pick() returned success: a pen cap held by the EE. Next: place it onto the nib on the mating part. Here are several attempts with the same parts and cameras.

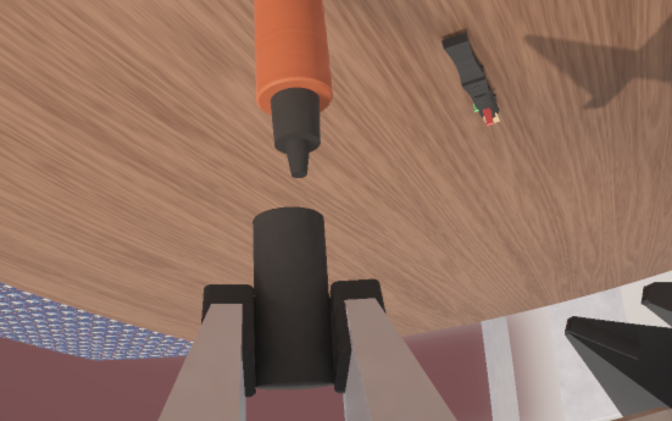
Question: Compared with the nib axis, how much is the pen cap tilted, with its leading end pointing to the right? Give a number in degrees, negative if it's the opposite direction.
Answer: 0
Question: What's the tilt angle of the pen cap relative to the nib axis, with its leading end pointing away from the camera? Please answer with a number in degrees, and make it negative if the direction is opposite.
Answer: 0
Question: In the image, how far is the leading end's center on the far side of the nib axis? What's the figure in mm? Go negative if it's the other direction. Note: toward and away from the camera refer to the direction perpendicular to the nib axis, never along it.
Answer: 9
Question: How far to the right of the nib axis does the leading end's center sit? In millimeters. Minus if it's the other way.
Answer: -3
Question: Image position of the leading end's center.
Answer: [288, 219]
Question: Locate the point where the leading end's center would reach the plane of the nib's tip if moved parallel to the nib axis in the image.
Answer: [287, 190]
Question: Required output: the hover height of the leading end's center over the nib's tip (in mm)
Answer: 8 mm

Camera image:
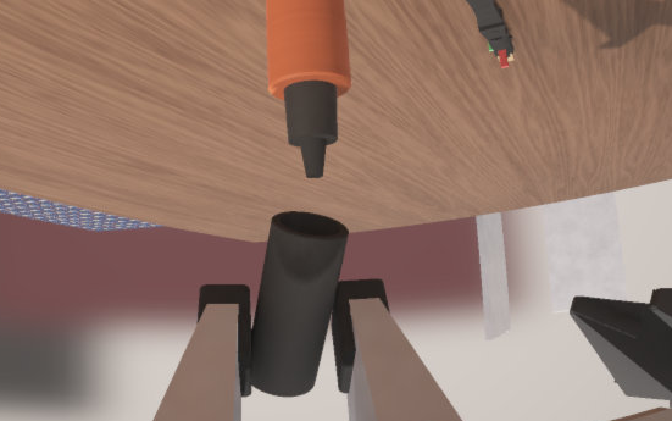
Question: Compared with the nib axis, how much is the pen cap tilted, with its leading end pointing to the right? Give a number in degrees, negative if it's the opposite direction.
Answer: 12
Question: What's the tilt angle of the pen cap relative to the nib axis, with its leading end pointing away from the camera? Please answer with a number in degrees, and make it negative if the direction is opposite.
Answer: -27
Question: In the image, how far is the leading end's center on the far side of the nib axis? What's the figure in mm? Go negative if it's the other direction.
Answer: 0
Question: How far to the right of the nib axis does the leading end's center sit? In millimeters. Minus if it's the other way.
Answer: -1
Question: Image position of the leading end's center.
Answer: [310, 224]
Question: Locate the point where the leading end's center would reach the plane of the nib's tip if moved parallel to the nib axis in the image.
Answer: [308, 177]
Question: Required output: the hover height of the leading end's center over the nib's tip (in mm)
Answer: 11 mm

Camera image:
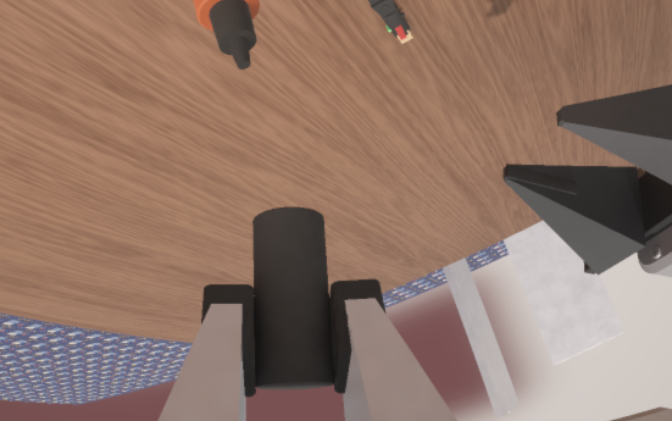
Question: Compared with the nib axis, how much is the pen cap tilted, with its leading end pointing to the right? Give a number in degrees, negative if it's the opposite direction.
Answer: 13
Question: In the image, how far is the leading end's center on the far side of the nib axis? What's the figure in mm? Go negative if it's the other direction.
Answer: 0
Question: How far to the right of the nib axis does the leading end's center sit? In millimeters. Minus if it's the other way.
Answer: 0
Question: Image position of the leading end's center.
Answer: [288, 219]
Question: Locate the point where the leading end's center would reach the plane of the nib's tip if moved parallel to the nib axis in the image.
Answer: [244, 65]
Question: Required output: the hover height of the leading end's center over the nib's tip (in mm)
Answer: 48 mm

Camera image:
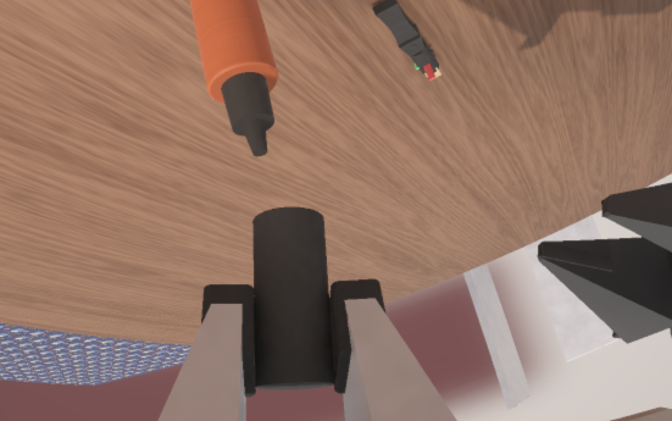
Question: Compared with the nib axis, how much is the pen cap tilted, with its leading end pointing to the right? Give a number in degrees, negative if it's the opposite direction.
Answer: 11
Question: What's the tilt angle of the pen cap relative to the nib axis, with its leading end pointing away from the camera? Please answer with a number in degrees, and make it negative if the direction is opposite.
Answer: 2
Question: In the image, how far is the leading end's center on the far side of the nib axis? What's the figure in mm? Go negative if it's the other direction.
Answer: 3
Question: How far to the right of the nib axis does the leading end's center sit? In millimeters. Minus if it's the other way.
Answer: 3
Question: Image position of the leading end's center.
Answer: [288, 219]
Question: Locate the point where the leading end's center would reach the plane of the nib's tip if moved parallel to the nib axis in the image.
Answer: [271, 155]
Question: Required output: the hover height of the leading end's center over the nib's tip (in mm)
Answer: 18 mm

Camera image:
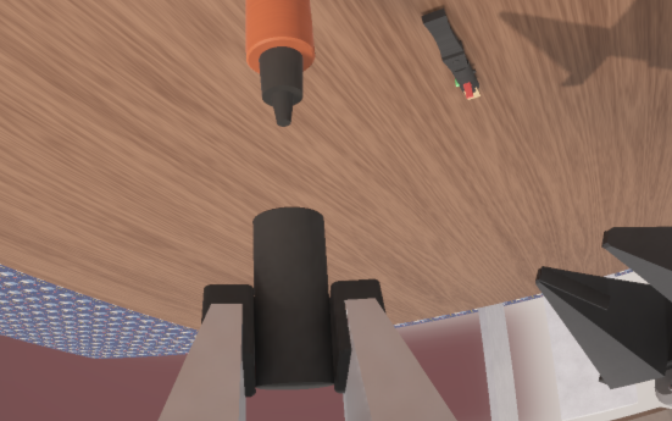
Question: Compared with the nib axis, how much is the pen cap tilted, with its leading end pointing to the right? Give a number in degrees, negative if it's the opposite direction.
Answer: 0
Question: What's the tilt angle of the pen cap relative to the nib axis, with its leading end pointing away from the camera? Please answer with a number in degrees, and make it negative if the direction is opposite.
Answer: 0
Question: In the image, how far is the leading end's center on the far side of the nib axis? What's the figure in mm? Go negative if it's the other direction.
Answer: 0
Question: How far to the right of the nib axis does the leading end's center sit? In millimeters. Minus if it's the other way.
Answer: 0
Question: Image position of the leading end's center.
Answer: [288, 219]
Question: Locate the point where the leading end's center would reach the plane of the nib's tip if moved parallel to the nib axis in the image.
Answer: [283, 123]
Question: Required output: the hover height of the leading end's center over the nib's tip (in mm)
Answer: 27 mm

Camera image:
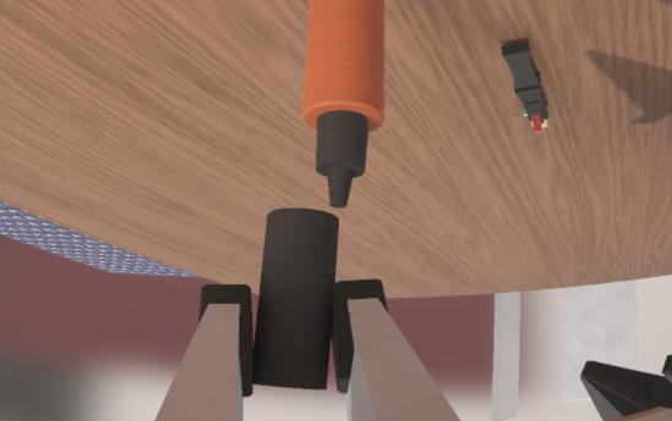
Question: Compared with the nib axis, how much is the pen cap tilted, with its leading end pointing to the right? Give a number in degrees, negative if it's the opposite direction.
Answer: 0
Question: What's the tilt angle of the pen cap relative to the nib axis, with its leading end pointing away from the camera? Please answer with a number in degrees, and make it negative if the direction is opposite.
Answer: 0
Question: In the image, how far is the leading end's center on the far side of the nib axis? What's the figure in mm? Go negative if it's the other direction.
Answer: 11
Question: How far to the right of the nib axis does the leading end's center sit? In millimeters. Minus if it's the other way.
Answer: -8
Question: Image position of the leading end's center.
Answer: [303, 217]
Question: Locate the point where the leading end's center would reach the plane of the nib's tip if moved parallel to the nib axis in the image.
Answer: [303, 215]
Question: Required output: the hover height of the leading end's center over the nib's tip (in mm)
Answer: 0 mm

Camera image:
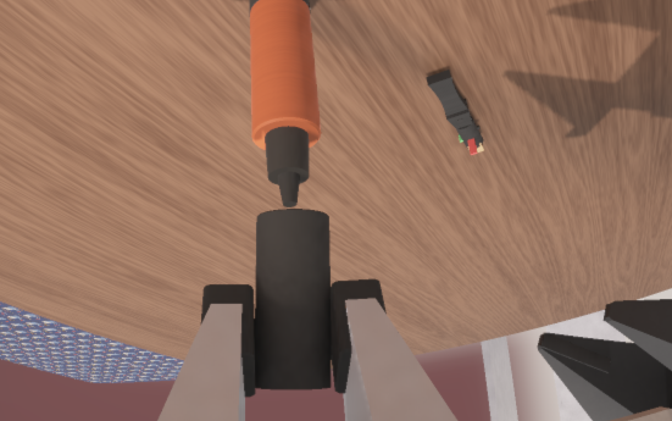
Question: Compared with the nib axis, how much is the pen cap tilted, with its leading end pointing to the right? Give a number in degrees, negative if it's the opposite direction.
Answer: 3
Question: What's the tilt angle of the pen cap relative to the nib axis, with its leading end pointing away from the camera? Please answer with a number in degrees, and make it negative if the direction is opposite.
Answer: -11
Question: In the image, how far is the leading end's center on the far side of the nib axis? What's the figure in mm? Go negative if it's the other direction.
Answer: -14
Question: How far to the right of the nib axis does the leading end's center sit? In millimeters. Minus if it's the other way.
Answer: 1
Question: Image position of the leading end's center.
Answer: [292, 216]
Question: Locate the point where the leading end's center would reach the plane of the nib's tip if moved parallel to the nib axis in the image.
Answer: [291, 181]
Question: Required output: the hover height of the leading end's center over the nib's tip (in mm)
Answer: 9 mm

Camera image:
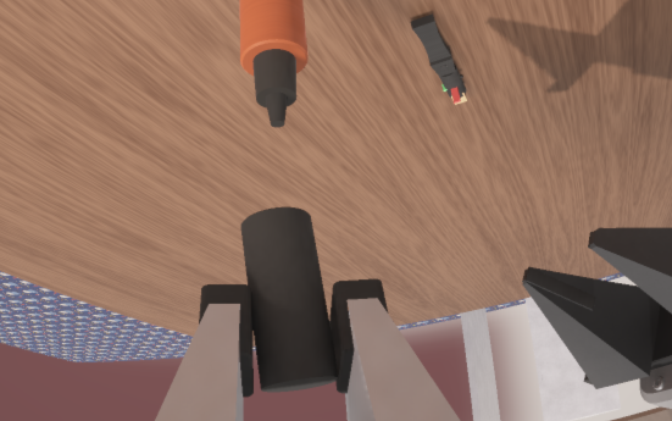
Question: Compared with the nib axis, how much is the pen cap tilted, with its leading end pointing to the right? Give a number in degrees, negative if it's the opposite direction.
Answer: -6
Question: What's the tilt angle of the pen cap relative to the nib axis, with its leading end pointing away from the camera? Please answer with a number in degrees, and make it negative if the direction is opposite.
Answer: 2
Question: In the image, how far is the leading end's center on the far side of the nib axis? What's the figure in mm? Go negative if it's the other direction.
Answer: -2
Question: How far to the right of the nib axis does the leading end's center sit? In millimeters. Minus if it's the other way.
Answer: -2
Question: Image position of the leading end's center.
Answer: [275, 221]
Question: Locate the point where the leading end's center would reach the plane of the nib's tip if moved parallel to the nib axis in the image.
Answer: [271, 121]
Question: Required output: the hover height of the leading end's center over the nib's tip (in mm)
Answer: 28 mm
